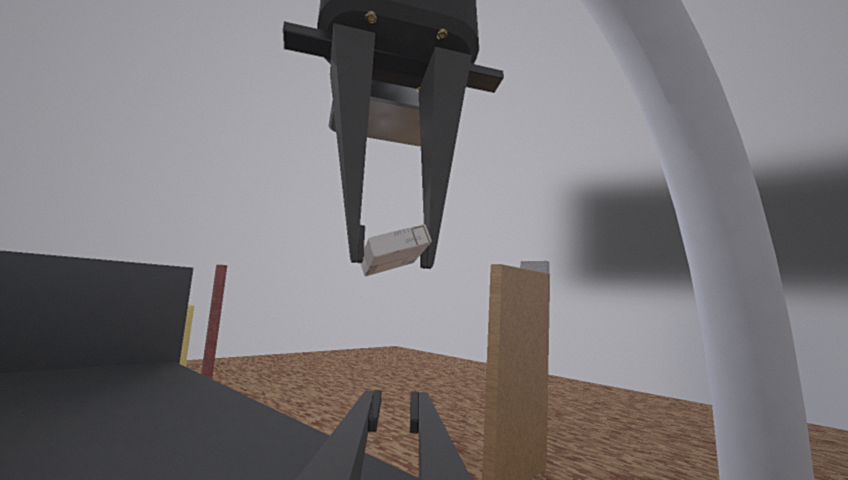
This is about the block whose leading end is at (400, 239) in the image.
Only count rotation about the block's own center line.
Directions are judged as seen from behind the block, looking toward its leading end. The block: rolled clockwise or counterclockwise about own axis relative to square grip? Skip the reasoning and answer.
clockwise

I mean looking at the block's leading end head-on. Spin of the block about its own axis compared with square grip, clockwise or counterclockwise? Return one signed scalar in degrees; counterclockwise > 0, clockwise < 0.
21
